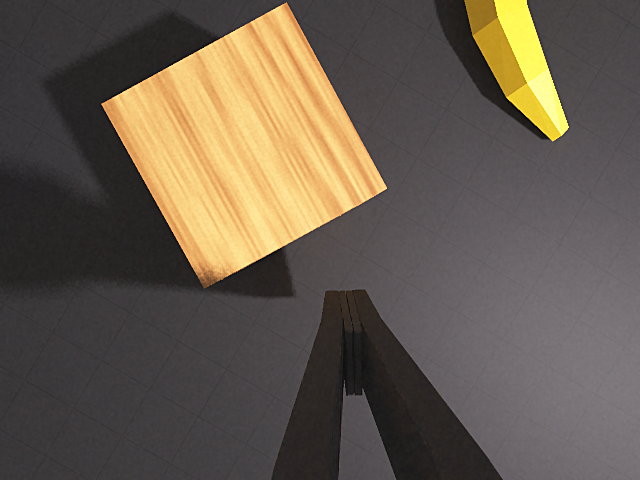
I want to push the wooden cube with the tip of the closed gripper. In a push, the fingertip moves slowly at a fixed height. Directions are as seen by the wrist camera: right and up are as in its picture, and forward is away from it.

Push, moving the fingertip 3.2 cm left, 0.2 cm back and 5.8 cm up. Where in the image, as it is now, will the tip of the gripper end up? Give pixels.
[257, 161]

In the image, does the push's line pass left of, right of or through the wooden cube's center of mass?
Through it

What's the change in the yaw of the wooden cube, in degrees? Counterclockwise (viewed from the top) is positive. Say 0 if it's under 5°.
0
